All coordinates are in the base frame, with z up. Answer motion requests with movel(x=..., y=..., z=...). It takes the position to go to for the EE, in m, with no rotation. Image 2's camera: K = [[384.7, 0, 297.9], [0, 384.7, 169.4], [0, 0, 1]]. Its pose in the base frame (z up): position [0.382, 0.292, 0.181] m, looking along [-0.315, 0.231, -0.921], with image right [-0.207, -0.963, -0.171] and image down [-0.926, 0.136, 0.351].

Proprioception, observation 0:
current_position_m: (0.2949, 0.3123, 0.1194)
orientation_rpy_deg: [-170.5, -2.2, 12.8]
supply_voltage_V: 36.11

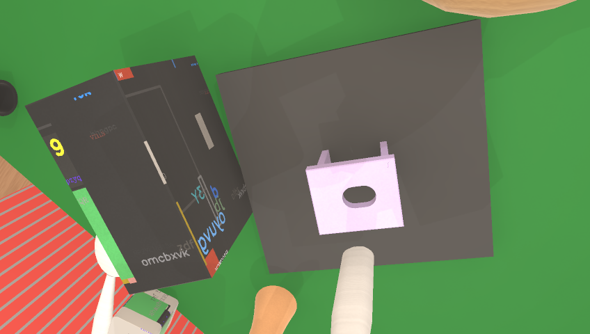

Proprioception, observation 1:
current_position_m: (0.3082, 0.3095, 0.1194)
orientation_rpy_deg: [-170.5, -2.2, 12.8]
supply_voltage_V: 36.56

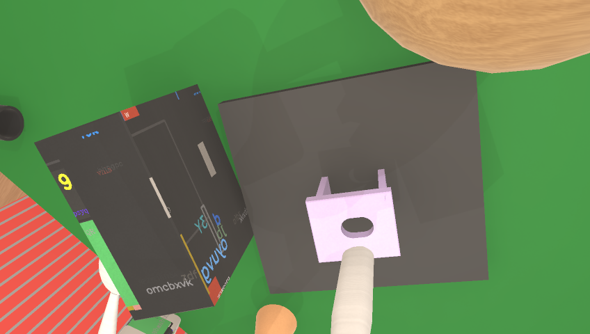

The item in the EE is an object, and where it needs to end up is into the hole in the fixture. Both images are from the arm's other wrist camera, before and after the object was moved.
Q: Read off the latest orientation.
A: [-170.5, -2.2, 12.8]
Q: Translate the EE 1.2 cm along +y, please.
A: movel(x=0.3082, y=0.3215, z=0.1194)
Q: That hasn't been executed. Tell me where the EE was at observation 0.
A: (0.2949, 0.3123, 0.1194)
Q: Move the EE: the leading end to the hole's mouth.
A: movel(x=0.3127, y=0.3097, z=0.1089)
